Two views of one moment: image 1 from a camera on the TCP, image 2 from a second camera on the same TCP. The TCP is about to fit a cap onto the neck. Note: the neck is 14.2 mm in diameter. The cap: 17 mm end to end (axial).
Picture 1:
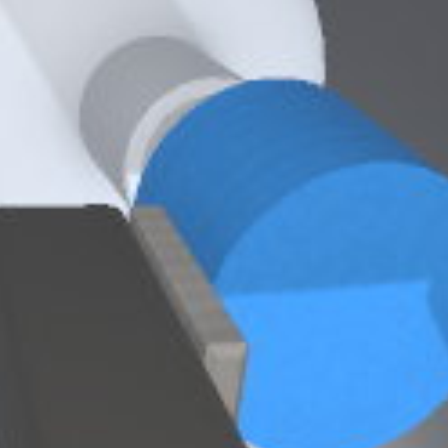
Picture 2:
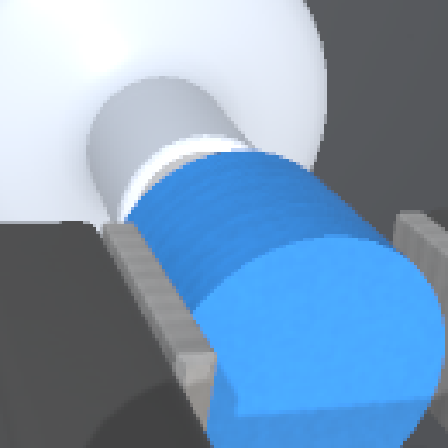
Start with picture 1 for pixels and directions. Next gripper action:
Swing the cap's tail end 3° up in the image, pivoting on its leading end. Then slide it straight on.
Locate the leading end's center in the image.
[261, 208]
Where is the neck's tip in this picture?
[211, 166]
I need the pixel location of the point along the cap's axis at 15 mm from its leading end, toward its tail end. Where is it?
[340, 301]
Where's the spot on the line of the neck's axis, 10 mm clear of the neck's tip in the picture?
[254, 207]
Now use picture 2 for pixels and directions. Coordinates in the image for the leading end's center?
[228, 270]
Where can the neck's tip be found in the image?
[200, 216]
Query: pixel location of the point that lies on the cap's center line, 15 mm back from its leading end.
[294, 362]
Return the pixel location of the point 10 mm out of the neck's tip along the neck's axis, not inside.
[232, 268]
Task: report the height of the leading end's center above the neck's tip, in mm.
10.2 mm
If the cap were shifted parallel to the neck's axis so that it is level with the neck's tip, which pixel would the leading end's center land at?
[195, 216]
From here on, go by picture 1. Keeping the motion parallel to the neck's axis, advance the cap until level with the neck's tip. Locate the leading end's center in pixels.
[216, 166]
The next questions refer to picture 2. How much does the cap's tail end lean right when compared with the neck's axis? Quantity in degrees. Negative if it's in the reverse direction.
1
